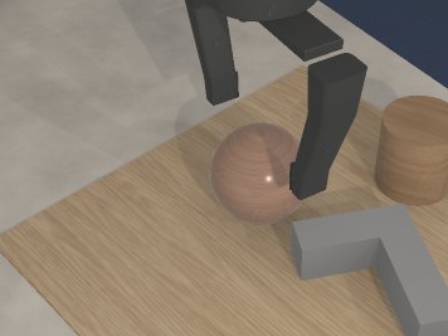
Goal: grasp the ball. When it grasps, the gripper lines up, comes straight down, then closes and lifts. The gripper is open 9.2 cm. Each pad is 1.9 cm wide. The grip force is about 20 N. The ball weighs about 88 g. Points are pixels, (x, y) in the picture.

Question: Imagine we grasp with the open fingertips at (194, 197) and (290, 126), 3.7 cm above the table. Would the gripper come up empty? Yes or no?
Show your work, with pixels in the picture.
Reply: Way in: clear.
The fingers overlap it by 2.8 cm from their tips.
Width at the pads: 6.3 cm
Once gripped, the pads press on it about 10° from head-on.
Weight: about 88 g
Center of mass: (260, 173), 1.2 cm horizontally from the middle of where it's gripped
The pads can hold that.
Answer: No
